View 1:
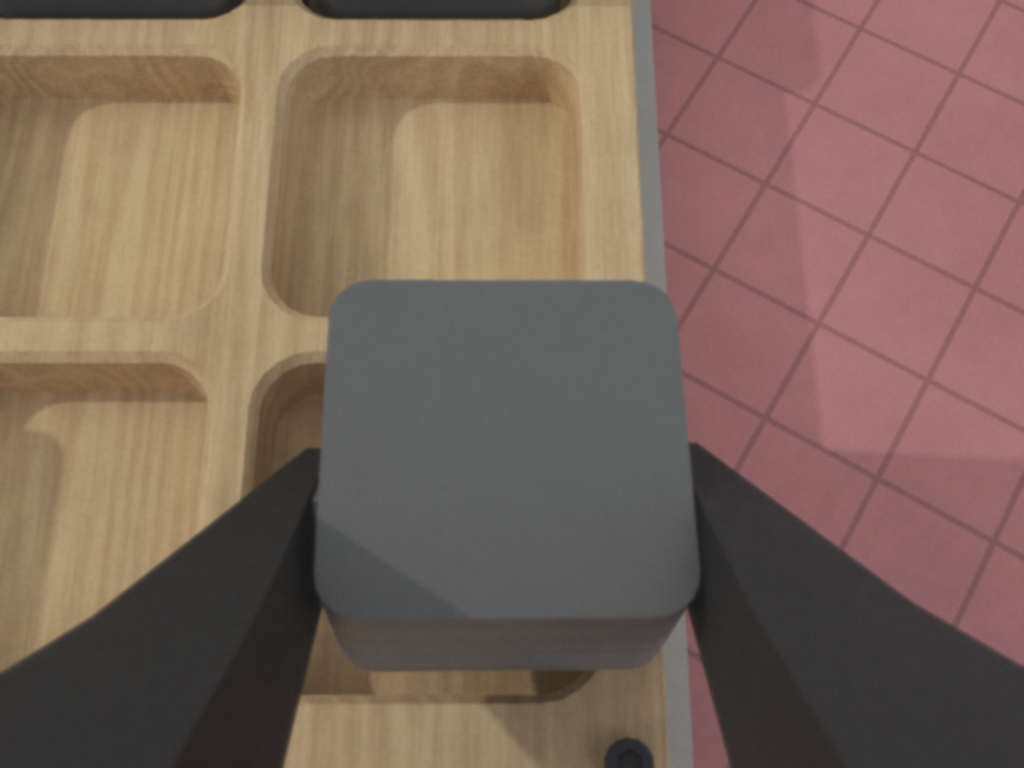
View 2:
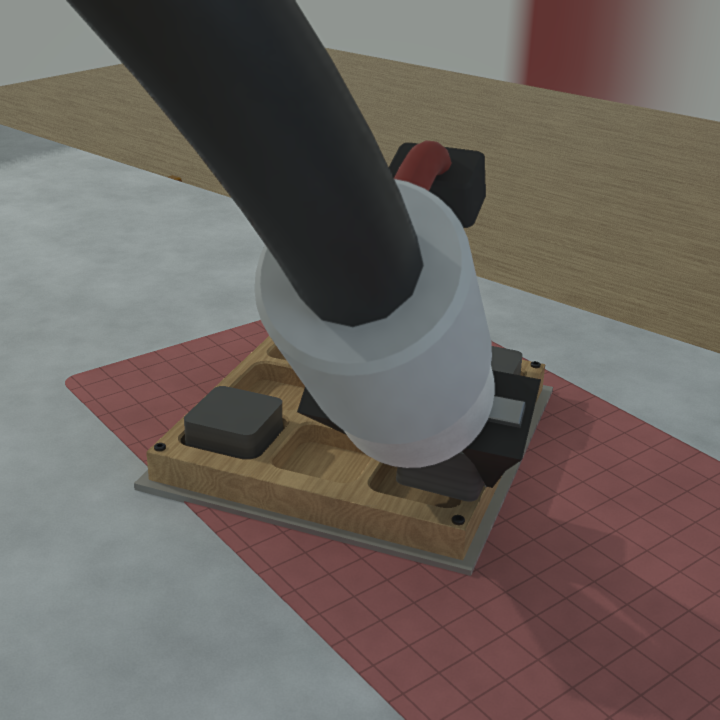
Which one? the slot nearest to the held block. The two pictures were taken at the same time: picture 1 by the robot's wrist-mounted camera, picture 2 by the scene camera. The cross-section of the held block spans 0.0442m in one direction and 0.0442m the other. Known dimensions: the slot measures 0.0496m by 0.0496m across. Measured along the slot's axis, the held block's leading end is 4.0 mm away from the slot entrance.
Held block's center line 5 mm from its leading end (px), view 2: [446, 464]
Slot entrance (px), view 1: [420, 517]
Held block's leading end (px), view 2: [445, 472]
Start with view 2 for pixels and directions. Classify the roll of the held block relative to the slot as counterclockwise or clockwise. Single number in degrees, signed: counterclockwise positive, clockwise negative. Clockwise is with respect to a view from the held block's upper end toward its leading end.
1
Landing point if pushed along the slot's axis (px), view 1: [500, 520]
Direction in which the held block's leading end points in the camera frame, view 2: [-0.07, 0.90, 0.43]
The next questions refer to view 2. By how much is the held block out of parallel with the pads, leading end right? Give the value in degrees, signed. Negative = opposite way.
-2
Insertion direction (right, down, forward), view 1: [0.00, 0.38, 0.92]
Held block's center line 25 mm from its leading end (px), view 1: [505, 443]
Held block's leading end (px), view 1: [500, 512]
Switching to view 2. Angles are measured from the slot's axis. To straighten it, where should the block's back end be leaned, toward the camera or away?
It should be leaned toward the camera.
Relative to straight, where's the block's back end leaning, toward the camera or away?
It's leaning away from the camera.
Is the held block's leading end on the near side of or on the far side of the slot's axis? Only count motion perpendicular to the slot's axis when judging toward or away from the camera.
Near side
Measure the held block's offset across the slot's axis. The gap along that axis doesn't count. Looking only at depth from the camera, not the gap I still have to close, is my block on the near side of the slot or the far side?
It's on the near side.
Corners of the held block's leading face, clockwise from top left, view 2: [418, 444], [495, 462], [475, 503], [393, 482]
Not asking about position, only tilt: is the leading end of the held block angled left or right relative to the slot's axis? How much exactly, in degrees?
Left, 3°
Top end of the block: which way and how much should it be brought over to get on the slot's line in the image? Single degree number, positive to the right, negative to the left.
-3°
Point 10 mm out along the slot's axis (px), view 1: [415, 496]
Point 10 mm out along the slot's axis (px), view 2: [425, 457]
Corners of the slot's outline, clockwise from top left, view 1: [261, 359], [588, 359], [597, 693], [232, 693]
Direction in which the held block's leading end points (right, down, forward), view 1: [-0.03, 0.44, 0.90]
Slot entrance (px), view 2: [424, 473]
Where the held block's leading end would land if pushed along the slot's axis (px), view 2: [444, 478]
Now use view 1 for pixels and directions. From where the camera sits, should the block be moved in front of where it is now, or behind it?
behind
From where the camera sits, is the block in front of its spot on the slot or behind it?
in front
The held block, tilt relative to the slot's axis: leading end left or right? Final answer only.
Left
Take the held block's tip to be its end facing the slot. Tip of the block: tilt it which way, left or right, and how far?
2° to the right
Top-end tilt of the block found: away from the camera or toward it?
The top end is tilted 3° away from the camera.
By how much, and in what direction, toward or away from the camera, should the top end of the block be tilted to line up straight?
3° toward the camera
